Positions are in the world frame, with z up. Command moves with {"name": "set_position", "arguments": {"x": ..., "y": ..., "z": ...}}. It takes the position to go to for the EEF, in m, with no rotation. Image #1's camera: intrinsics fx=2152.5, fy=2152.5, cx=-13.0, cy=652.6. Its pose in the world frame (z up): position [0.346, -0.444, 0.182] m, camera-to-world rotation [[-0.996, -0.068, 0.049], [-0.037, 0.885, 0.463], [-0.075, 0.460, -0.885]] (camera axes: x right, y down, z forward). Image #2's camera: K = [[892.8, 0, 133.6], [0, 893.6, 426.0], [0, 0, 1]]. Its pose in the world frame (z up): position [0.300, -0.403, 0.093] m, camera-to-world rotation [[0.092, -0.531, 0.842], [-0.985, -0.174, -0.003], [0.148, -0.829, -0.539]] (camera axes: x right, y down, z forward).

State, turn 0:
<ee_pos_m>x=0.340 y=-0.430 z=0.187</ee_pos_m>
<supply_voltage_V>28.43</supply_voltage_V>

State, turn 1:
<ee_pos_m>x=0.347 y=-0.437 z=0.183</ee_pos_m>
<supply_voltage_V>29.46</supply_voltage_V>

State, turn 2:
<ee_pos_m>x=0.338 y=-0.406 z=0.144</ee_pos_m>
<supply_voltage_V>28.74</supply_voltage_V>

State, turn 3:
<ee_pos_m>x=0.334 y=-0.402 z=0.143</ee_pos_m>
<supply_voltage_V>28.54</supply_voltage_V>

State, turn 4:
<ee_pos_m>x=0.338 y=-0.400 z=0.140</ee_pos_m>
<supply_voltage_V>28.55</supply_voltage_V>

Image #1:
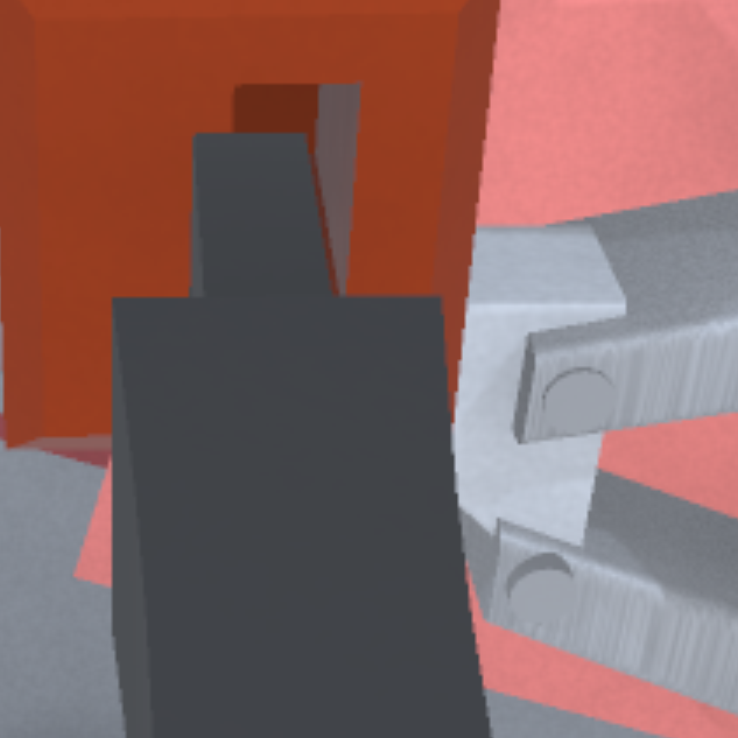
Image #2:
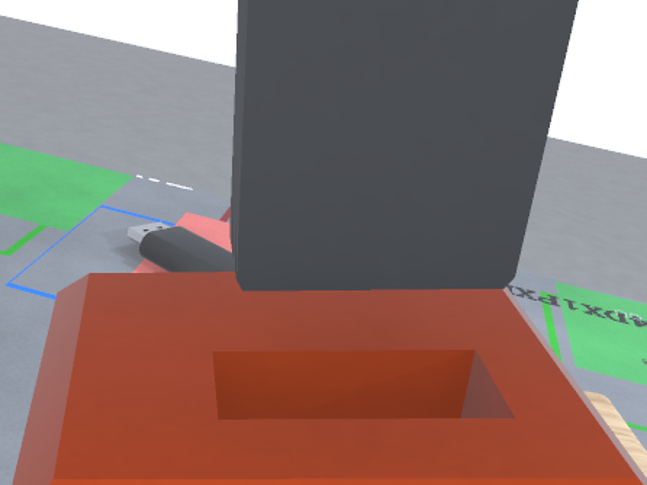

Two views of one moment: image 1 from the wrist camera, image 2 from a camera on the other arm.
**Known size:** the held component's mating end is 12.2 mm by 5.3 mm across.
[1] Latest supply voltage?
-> 28.55 V
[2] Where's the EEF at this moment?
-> x=0.338 y=-0.400 z=0.140
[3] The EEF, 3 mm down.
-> {"name": "set_position", "arguments": {"x": 0.338, "y": -0.400, "z": 0.137}}
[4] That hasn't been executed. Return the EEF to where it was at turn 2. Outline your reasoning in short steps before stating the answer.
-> Now at x=0.338 y=-0.400 z=0.140
Move by x=0.000 y=-0.006 z=0.004
x: 0.338 + 0.000 = 0.338
y: -0.400 - 0.006 = -0.406
z: 0.140 + 0.004 = 0.144
=> {"name": "set_position", "arguments": {"x": 0.338, "y": -0.406, "z": 0.144}}
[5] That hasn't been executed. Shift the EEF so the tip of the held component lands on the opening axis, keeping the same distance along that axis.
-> {"name": "set_position", "arguments": {"x": 0.335, "y": -0.400, "z": 0.140}}
